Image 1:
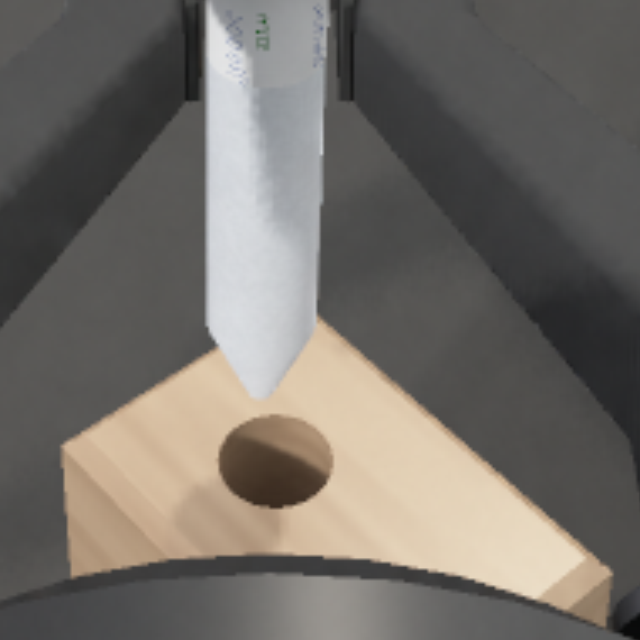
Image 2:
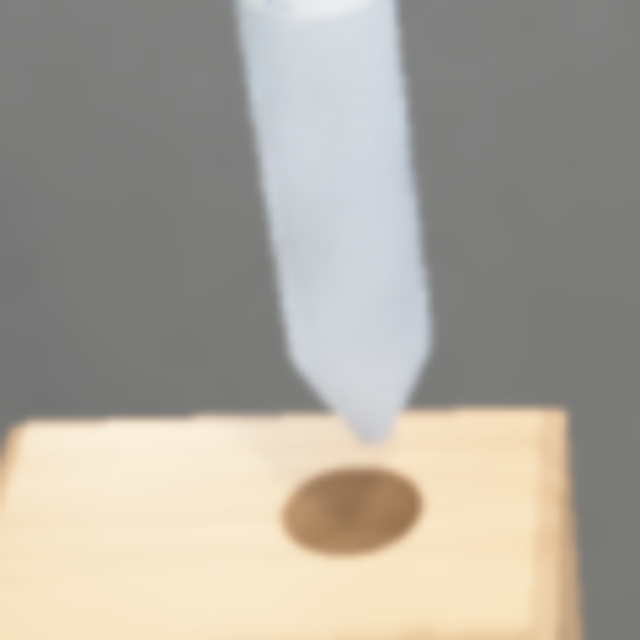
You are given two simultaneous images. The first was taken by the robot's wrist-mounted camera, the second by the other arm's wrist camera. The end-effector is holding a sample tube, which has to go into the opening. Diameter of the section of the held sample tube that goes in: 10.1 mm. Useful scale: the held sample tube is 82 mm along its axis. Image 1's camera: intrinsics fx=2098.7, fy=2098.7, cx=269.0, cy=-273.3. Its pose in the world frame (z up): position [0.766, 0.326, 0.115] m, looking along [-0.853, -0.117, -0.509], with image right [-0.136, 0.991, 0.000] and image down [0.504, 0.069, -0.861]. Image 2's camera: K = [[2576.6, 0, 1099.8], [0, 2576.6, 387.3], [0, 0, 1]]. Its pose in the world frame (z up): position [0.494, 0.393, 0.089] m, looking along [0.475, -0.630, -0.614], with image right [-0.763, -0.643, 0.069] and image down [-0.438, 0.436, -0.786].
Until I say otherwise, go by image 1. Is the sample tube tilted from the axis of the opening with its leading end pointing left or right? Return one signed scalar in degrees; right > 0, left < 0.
-1
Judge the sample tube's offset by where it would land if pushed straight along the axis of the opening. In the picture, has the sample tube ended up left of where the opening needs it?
Yes
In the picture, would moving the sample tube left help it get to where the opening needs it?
No
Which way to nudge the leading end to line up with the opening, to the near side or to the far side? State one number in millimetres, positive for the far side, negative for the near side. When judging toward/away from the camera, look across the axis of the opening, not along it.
-1.9
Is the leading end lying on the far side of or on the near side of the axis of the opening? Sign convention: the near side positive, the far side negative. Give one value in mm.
-1.9
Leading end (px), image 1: x=260, y=389
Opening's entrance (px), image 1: x=275, y=460
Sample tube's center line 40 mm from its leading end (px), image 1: x=266, y=52
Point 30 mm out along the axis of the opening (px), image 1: x=276, y=227
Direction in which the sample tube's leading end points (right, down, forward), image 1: [-0.01, 0.87, 0.49]
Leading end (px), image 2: x=373, y=435
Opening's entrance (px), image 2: x=352, y=510
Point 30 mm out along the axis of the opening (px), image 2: x=306, y=192
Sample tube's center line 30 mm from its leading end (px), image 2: x=329, y=107
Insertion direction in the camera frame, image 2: [-0.07, 0.79, 0.61]
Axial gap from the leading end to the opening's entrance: 7.6 mm
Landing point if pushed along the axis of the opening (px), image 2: x=383, y=510
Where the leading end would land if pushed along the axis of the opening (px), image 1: x=260, y=444
